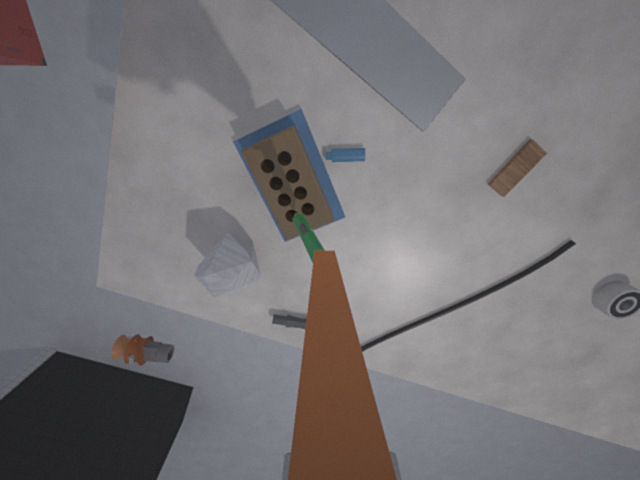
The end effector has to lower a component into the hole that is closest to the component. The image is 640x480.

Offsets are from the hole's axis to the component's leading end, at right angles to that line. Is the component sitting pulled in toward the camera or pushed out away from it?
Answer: Pulled in toward the camera, 4.1 mm.
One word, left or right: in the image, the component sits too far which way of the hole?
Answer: right
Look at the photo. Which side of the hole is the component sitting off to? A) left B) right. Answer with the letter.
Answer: B
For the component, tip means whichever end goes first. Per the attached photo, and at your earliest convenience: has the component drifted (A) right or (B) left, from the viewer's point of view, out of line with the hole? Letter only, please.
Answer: A
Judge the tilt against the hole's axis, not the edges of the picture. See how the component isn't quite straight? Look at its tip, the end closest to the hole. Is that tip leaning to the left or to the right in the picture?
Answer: Left
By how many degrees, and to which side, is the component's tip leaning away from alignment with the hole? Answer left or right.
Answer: 13 degrees, left
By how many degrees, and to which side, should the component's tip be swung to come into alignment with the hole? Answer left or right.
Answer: 13 degrees, right
